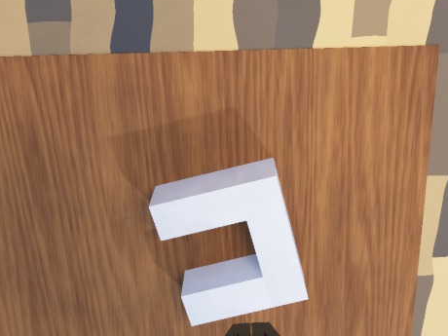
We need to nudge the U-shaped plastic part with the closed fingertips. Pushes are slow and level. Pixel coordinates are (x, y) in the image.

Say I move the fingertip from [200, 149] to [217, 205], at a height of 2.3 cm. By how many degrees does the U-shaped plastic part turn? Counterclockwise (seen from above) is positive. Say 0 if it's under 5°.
0
